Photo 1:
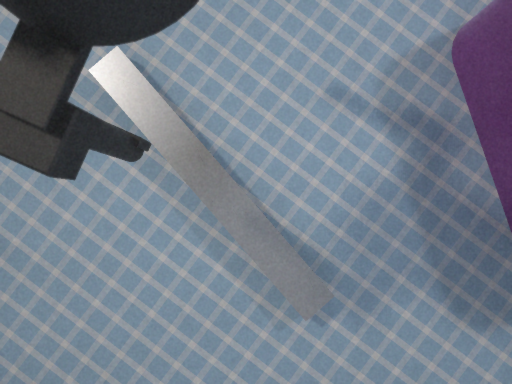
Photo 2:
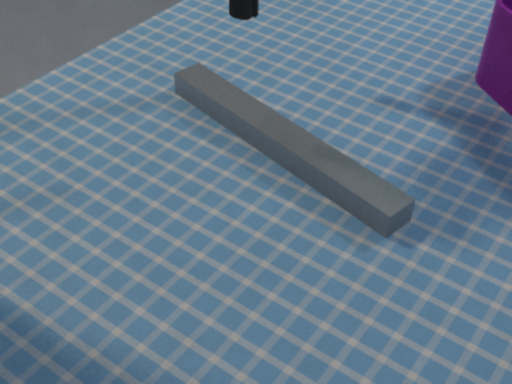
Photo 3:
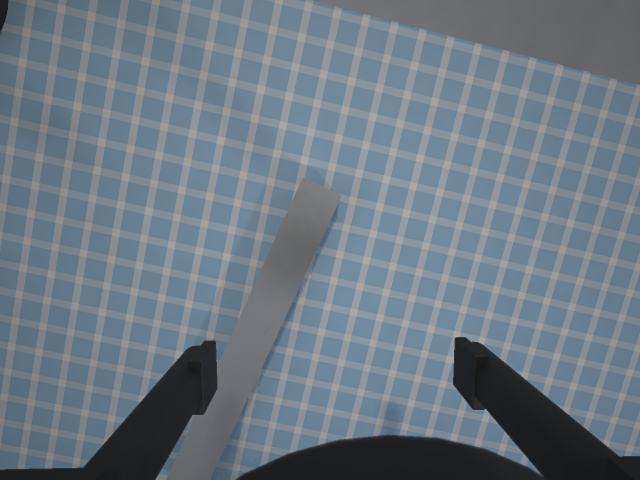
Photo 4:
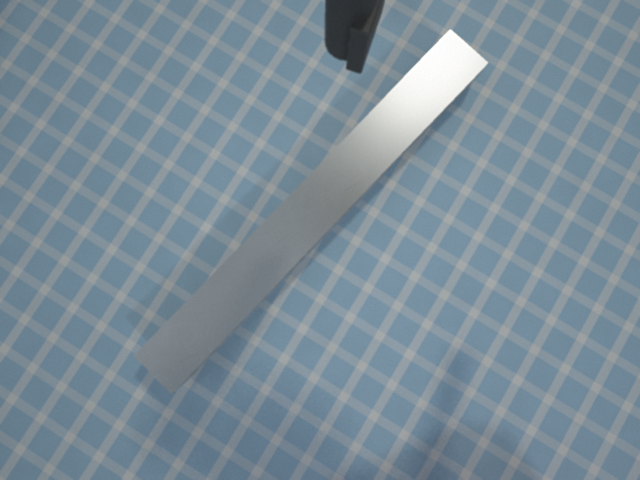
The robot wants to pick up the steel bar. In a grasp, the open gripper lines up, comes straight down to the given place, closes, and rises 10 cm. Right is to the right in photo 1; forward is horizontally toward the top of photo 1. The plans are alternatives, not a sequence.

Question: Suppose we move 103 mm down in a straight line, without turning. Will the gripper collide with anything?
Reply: Yes.

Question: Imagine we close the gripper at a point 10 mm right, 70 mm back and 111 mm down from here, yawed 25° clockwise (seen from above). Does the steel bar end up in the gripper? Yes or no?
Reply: Yes

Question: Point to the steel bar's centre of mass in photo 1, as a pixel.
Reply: [212, 183]

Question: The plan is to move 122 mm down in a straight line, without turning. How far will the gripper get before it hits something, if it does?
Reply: About 98 mm
